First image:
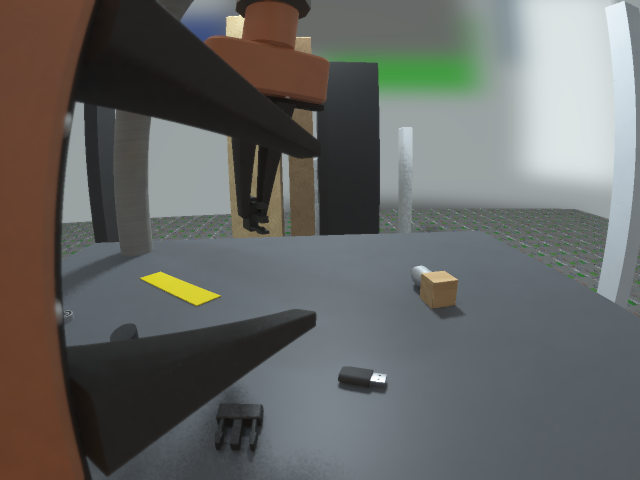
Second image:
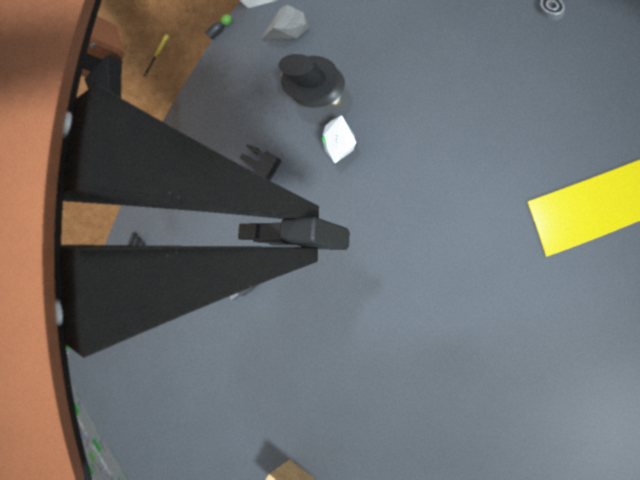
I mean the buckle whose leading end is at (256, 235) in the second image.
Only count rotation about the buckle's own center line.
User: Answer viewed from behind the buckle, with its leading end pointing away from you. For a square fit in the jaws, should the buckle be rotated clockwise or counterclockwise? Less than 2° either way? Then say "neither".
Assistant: counterclockwise

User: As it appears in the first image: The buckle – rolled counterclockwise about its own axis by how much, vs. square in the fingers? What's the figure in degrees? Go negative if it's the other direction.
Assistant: +6
